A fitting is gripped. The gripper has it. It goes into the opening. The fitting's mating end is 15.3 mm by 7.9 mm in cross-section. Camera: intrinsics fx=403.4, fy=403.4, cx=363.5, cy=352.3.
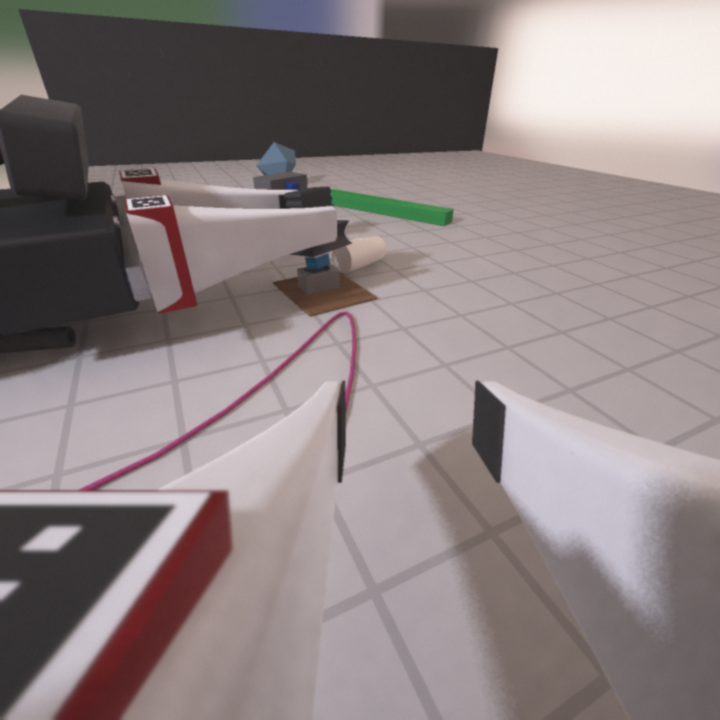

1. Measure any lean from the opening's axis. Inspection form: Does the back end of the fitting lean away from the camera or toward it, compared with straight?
The back end leans 6° away from the camera.
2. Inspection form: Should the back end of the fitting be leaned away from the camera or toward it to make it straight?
The back end should be leaned 6° toward the camera.
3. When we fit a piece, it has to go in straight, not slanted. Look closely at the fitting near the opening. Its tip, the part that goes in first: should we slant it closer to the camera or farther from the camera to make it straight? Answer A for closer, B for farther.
B
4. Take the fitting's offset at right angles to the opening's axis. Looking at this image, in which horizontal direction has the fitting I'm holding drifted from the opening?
To the right.
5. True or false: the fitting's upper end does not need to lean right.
false
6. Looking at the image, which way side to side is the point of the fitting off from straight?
Right
